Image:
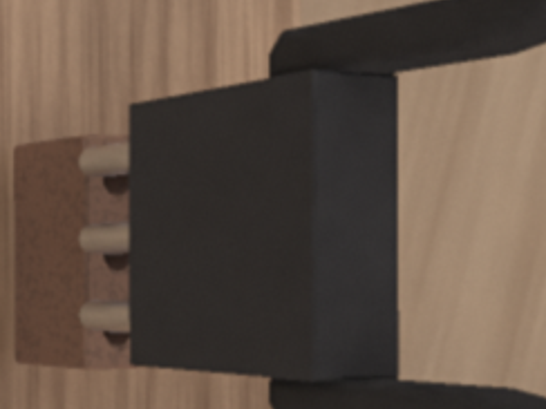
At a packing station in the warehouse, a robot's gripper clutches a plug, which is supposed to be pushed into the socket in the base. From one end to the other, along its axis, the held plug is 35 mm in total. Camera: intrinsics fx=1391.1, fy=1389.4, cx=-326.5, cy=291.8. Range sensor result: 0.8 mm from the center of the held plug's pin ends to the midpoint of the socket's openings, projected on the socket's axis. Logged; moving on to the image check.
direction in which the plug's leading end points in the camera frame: [-0.34, -0.01, 0.94]
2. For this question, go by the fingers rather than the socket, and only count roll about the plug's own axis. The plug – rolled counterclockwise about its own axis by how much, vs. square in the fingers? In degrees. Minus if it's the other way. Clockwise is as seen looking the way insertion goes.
0
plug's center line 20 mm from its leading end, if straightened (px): (236, 232)
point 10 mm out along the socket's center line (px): (188, 250)
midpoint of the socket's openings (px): (120, 252)
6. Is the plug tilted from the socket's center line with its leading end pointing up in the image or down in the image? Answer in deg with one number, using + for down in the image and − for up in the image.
0
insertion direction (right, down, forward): [-0.38, -0.01, 0.93]
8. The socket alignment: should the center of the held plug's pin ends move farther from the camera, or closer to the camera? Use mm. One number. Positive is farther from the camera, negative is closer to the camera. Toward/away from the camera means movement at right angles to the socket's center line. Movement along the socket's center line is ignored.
+4.3
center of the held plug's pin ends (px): (92, 238)
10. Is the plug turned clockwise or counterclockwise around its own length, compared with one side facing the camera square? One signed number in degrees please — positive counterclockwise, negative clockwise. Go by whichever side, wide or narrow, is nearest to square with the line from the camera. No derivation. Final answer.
-3
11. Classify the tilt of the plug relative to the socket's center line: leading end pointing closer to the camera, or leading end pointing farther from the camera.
farther
